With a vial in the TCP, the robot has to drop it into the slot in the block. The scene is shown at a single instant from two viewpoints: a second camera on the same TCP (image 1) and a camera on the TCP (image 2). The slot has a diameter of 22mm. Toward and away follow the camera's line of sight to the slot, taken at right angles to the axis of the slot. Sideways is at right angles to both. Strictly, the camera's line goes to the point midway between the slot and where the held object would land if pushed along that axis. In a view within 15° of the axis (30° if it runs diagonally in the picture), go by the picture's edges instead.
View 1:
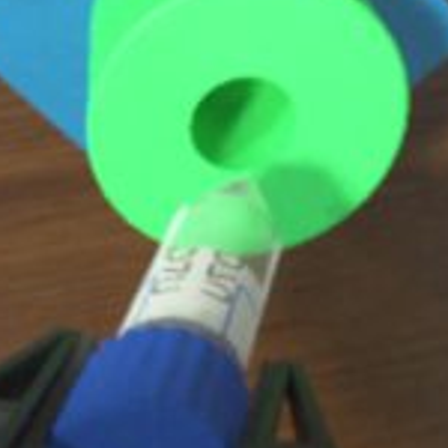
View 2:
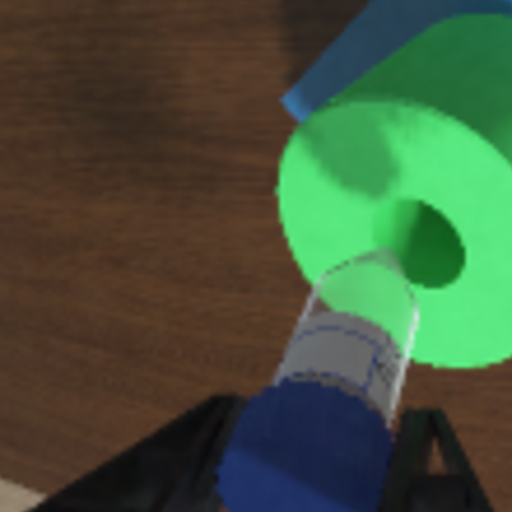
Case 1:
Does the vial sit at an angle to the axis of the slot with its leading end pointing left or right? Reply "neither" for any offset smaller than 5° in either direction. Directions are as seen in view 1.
right

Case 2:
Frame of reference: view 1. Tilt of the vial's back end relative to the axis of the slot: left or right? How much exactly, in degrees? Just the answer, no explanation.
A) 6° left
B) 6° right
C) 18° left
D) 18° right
C

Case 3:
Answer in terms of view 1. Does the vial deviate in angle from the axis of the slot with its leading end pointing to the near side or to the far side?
far side

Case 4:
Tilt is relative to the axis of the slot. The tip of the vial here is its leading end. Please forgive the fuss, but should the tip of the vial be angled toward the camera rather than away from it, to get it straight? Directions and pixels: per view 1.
Yes

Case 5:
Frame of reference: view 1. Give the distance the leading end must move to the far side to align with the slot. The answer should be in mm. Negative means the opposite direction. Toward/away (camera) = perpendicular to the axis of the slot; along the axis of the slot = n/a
-5.4

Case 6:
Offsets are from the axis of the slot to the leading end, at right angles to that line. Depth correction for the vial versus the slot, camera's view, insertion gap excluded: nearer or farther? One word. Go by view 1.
nearer
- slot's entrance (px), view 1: (243, 124)
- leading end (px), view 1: (245, 188)
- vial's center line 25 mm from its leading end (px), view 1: (214, 268)
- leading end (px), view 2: (383, 256)
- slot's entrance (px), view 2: (417, 243)
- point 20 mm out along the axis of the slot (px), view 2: (368, 296)
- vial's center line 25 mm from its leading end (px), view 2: (356, 332)
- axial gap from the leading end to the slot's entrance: 14.6 mm
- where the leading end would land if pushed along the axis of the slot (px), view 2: (418, 219)
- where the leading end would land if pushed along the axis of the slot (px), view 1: (236, 149)

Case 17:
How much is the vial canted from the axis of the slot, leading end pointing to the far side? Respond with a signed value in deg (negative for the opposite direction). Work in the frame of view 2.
14

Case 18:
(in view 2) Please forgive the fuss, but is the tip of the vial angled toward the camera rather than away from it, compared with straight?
No
